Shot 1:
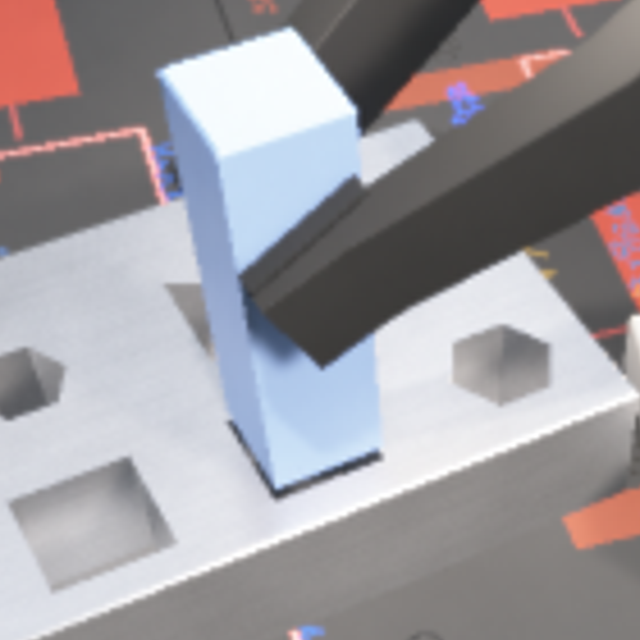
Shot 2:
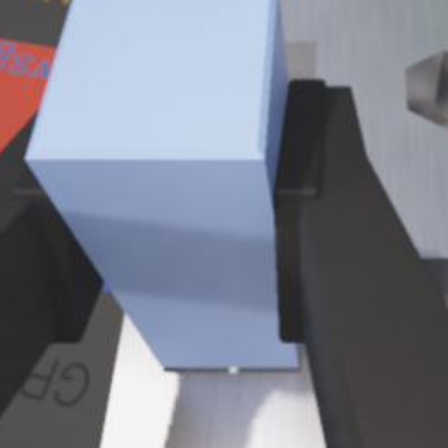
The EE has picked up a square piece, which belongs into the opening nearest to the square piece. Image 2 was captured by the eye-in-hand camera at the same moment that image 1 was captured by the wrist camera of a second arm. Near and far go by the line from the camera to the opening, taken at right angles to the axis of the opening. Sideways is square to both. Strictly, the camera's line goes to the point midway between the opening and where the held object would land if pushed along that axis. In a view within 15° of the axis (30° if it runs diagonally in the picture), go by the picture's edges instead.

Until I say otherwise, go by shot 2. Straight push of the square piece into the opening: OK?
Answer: Yes. It's lined up and straight, so guide it straight in.
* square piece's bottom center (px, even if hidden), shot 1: (305,431)
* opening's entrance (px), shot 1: (305,440)
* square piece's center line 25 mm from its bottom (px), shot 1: (292,344)
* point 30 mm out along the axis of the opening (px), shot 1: (290,336)
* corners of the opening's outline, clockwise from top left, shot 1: (226,421), (333,381), (385,458), (275,502)
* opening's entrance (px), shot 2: (238,300)
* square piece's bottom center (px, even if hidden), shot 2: (236,297)
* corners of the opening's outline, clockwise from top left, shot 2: (181,236), (306,236), (301,372), (162,372)
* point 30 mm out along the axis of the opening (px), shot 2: (220,242)
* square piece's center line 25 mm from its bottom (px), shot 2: (221,248)
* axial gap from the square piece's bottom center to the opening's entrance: 2.8 mm
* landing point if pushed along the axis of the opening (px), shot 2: (237,302)
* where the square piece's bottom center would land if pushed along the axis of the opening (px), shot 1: (306,440)
